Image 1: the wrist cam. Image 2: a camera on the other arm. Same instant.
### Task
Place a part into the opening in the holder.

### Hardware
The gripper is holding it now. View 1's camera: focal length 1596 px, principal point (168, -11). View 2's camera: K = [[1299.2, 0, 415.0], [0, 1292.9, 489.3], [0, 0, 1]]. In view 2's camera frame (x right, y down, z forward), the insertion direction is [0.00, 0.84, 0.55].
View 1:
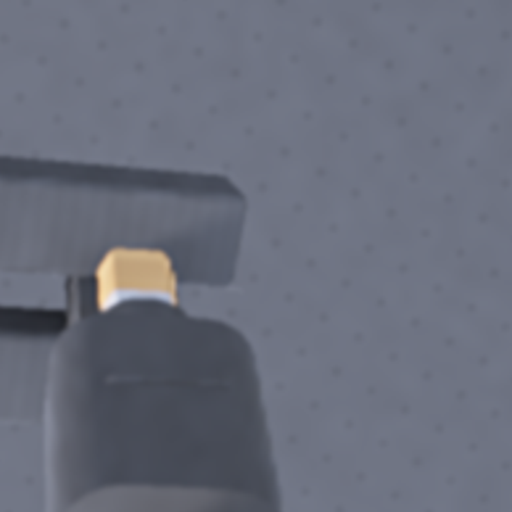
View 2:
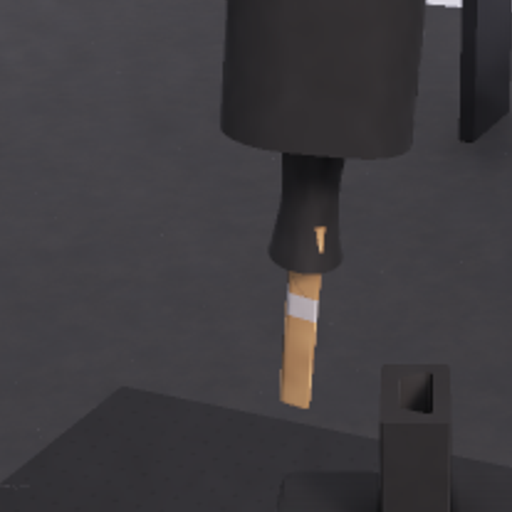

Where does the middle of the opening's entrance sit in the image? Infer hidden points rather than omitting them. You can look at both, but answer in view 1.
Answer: (129, 362)

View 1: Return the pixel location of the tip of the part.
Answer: (136, 261)

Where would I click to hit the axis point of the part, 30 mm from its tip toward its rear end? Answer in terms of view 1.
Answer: (159, 480)

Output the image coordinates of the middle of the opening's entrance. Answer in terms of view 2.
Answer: (415, 392)

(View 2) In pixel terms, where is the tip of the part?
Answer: (294, 389)

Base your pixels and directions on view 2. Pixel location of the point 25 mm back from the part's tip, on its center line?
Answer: (322, 42)

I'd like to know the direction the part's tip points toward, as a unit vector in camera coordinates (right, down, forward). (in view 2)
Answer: [-0.12, 0.83, 0.54]

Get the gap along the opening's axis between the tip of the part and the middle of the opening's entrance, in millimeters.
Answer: 0.7 mm

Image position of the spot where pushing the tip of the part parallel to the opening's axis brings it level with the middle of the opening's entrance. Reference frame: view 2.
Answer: (295, 398)

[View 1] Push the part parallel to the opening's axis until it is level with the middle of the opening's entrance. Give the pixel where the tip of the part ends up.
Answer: (136, 258)

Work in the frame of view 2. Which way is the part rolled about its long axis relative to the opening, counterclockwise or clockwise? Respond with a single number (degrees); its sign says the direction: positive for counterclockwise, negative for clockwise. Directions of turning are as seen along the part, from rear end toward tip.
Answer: +4

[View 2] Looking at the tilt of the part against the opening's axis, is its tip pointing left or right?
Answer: Left

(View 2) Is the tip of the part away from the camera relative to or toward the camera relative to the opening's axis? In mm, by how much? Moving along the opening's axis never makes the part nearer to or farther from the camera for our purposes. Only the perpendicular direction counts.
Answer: Toward, 0.4 mm

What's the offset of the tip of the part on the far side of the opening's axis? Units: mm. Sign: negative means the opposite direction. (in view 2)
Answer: -0.4
